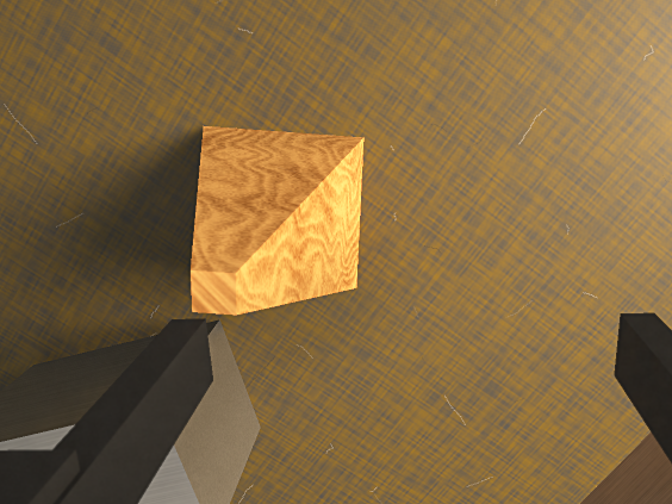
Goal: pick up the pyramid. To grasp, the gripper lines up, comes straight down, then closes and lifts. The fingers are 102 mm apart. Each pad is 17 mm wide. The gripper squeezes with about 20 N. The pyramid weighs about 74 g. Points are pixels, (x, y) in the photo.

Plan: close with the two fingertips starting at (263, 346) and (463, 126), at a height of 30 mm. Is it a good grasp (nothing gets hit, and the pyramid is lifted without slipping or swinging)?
No.
